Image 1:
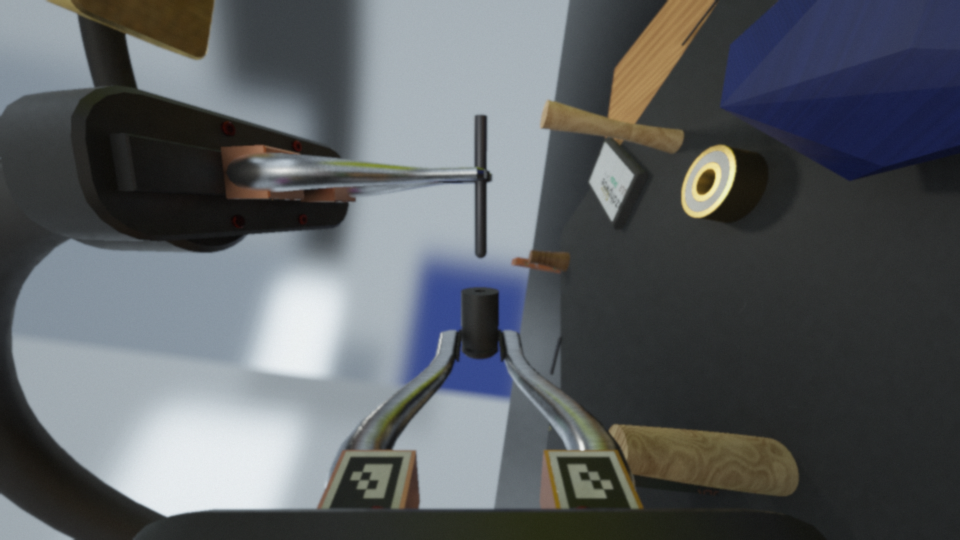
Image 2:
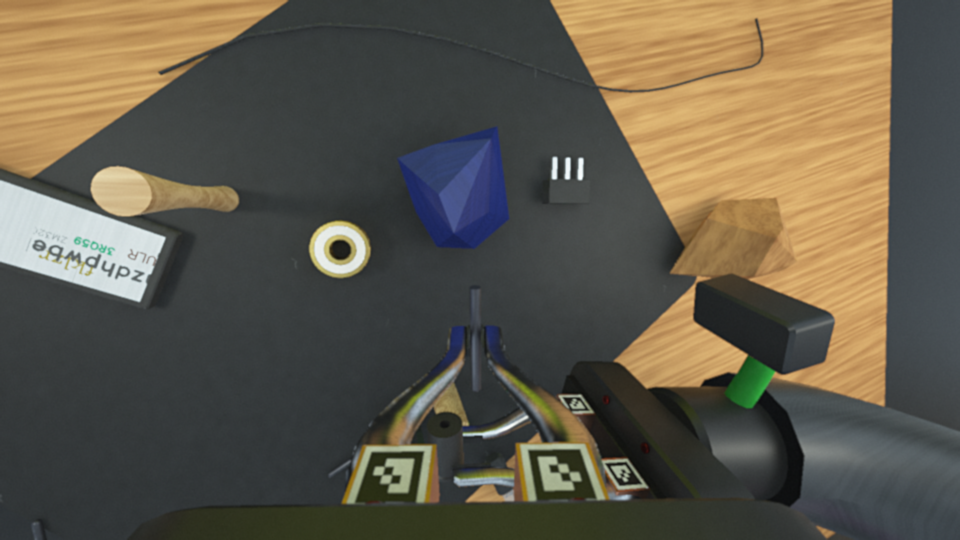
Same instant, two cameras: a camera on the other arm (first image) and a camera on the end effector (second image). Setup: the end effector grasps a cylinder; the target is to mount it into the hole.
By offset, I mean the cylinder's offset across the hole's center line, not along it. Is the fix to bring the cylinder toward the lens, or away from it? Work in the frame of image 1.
Away from the lens, 14 mm.
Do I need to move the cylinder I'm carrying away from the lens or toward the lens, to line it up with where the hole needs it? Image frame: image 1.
I need to move it away from the lens.
